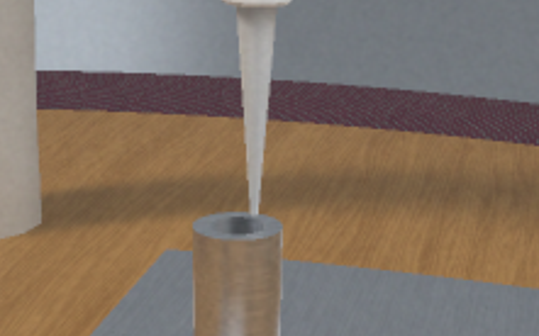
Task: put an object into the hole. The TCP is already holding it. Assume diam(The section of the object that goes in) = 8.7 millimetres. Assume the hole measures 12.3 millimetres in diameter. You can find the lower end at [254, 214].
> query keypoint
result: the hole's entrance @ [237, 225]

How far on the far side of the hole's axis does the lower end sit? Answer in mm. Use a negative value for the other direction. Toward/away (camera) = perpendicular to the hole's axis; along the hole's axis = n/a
8
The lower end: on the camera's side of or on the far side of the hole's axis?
Far side
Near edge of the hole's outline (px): [237, 234]
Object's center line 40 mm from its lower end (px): [256, 42]
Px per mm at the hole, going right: 4.6
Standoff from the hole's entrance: 0 mm
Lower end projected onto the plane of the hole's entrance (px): [254, 214]
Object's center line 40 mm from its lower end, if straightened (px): [256, 41]
